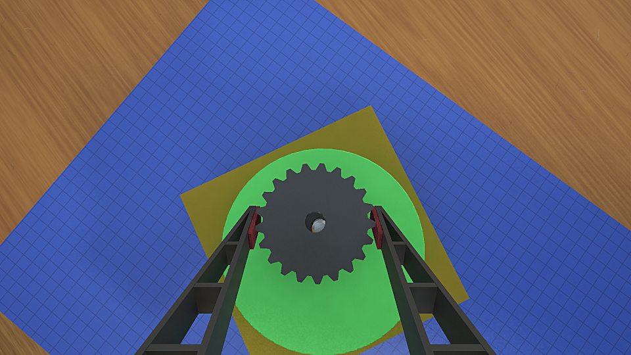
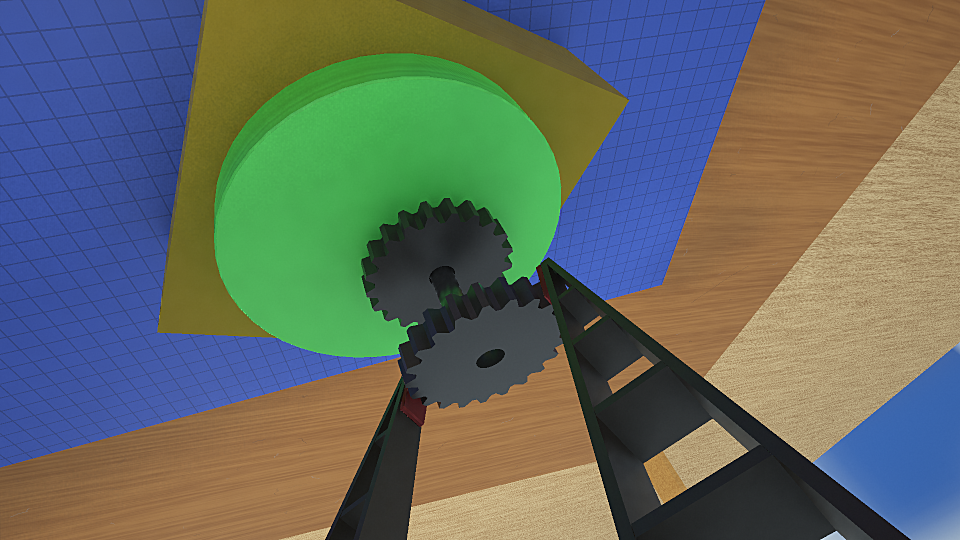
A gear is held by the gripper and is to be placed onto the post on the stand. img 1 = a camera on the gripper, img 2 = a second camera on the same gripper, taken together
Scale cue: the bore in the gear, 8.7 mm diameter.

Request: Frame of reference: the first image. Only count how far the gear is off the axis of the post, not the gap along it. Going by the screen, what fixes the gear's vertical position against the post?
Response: Bring it lower
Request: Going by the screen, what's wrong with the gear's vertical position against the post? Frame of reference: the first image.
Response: It's high
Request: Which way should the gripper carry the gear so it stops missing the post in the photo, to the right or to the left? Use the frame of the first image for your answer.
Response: It should carry it to the right.
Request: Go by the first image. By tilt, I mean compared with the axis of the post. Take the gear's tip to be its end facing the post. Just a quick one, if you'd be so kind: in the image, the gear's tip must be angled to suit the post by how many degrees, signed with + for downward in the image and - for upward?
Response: -4°
